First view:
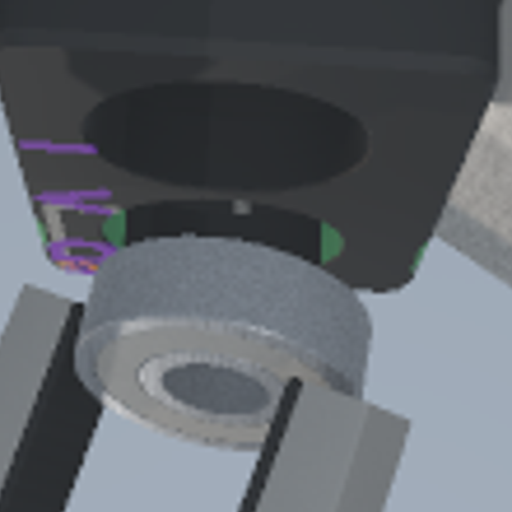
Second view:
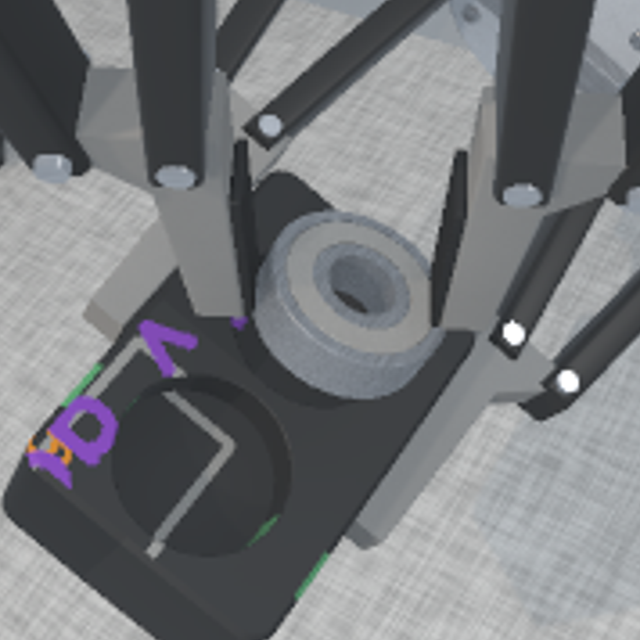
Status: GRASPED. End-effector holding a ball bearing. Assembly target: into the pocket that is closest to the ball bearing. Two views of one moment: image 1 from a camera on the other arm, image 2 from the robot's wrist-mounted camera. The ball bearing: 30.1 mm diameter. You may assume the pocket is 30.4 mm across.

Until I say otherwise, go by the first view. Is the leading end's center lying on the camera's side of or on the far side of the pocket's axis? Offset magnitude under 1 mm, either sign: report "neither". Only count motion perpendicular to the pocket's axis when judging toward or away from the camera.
Far side
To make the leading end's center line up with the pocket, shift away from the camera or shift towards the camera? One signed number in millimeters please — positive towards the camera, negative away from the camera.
6.1
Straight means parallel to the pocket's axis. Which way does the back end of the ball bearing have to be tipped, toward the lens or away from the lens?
Away from the lens
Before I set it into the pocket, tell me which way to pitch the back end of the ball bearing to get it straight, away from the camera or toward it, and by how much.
Away from the camera by 13°
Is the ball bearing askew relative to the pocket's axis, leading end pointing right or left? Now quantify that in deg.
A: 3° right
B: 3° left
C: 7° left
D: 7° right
D
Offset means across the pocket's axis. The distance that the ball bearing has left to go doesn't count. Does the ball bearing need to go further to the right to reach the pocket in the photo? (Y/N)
N
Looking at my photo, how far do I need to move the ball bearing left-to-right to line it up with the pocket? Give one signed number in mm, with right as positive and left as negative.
-1.6 mm
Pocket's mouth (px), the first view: (227, 142)
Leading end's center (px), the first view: (231, 313)
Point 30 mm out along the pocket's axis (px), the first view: (208, 420)
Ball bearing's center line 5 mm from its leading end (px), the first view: (222, 355)
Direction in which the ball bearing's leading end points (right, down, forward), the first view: [0.17, -0.78, 0.60]
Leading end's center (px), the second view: (339, 318)
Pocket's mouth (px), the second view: (315, 322)
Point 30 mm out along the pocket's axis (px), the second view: (384, 255)
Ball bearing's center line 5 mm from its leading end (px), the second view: (352, 300)
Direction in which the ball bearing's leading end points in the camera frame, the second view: [-0.39, 0.57, 0.72]
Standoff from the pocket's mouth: 17.1 mm
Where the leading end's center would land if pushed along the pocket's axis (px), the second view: (303, 352)
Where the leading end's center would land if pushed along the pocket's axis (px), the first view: (240, 163)
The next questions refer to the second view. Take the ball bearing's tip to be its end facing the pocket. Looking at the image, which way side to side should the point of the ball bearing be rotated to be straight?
Right
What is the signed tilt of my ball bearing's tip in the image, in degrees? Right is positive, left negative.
-2°
